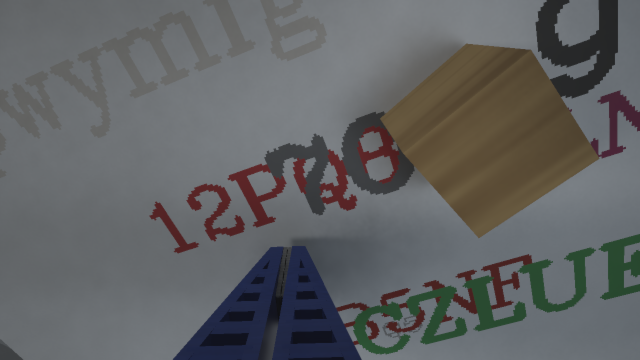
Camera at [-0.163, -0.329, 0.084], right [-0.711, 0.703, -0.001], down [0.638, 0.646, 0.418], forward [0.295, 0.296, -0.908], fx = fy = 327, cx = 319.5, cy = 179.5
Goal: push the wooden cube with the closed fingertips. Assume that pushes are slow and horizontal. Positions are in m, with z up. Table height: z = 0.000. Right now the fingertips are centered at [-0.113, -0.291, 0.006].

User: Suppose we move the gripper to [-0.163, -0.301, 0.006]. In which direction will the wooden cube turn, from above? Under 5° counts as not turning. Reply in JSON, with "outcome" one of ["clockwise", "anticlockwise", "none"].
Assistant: {"outcome": "clockwise"}
